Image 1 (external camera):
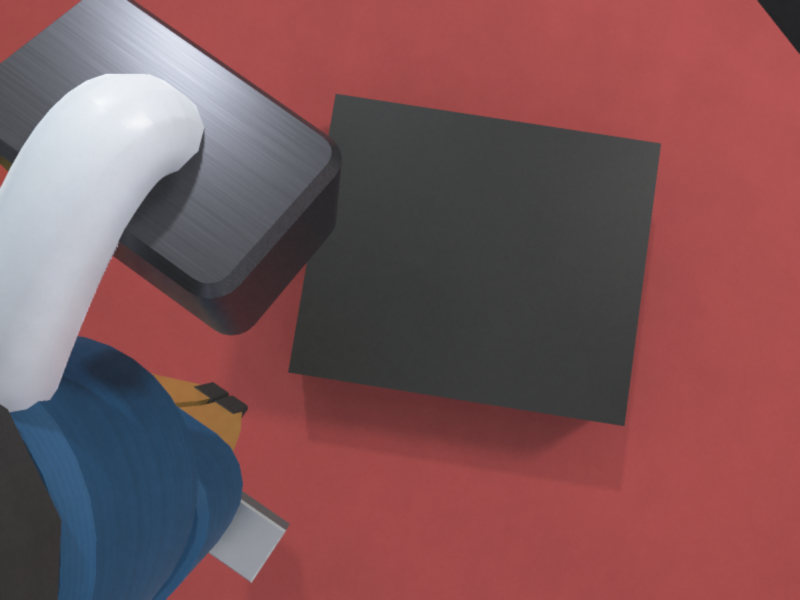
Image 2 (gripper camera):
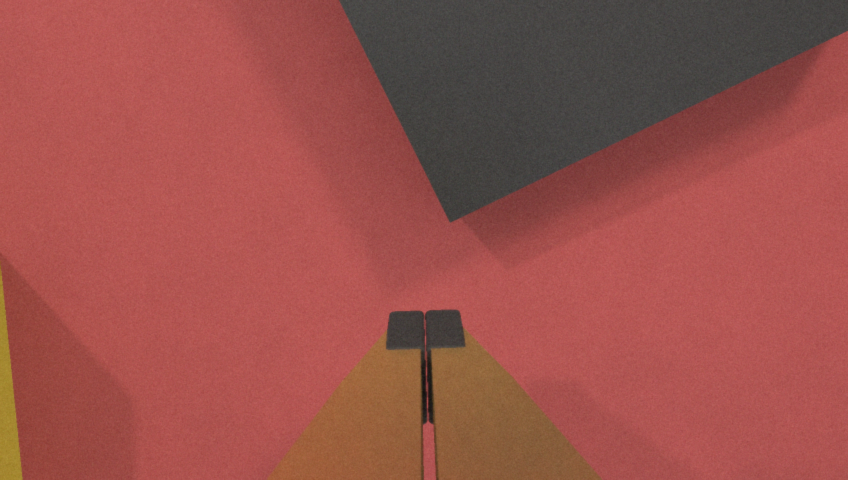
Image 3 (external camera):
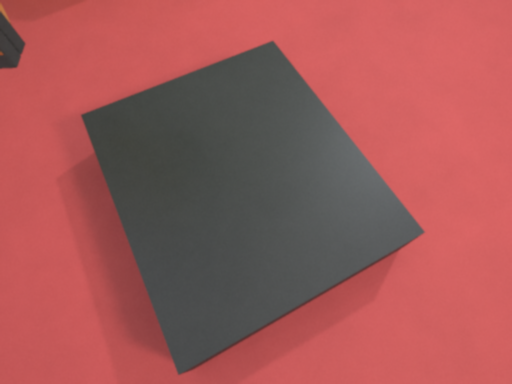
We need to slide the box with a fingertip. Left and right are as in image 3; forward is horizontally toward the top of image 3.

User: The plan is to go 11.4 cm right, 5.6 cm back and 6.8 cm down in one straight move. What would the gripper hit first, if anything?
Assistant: The box
